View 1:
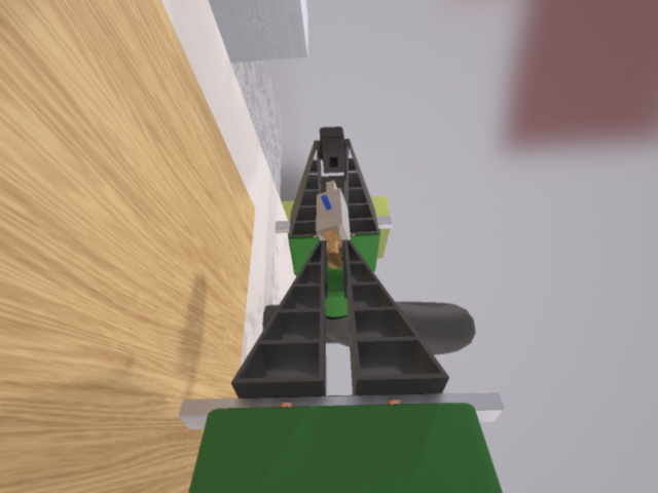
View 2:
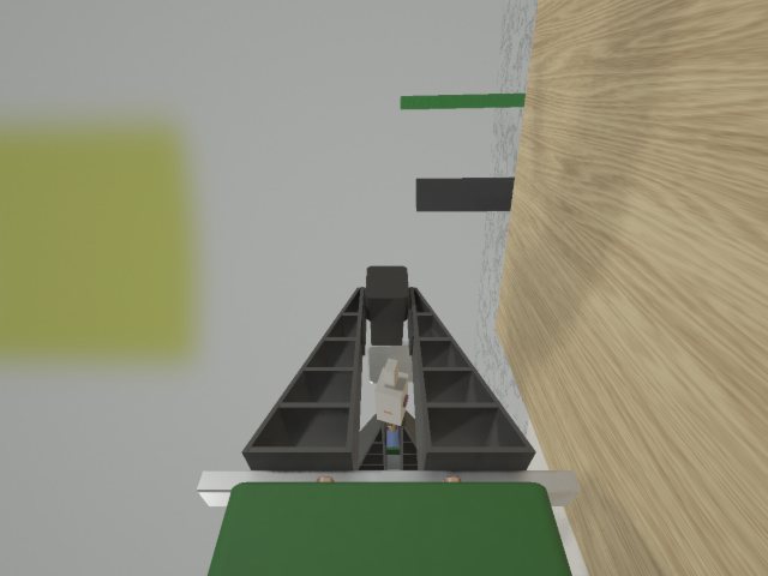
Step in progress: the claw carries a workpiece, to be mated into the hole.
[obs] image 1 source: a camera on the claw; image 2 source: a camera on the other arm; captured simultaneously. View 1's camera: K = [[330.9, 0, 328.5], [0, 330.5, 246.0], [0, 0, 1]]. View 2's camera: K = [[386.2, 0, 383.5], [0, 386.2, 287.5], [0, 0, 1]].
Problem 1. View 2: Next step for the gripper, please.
Swing the workpiece's rear end 2.4° toward the viewer, pivoting on its tip. Roll it 17.7° clockwise, as seen from its rear end. Shift the workpiece 2.5 mm to the left and 5.9 mm away from the viewer. Then slide it straight in.
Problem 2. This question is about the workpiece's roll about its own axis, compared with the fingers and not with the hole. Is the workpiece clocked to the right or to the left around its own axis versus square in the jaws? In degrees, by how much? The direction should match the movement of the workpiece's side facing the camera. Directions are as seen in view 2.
17.7° left
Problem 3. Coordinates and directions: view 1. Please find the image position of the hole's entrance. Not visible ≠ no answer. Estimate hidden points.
(333, 162)
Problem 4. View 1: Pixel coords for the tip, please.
(331, 185)
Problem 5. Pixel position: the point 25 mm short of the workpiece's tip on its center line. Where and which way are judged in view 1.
(332, 208)
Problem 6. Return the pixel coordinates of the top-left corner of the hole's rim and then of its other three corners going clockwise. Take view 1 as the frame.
(329, 157), (337, 157), (337, 167), (329, 167)
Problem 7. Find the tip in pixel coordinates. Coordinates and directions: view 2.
(391, 365)
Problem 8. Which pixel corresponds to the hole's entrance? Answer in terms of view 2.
(386, 331)
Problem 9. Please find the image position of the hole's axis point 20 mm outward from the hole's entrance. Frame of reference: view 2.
(386, 356)
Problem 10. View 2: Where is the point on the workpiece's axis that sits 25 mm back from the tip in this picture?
(391, 389)
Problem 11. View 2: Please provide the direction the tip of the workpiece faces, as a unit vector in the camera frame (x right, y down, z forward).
[-0.03, -0.68, -0.73]
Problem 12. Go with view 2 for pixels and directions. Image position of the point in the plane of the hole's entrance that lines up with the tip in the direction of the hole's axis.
(391, 341)
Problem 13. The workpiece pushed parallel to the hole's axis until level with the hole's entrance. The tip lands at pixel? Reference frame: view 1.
(330, 170)
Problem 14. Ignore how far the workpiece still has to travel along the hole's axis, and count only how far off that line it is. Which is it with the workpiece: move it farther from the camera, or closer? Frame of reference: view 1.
Move it closer to the camera, 5.8 mm.
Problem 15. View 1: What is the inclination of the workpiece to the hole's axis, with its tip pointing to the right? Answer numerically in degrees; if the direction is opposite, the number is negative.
1.4
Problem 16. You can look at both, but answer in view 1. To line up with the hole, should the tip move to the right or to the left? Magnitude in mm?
2.7 mm right
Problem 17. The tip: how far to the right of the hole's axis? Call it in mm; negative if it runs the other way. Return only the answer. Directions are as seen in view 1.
-2.7
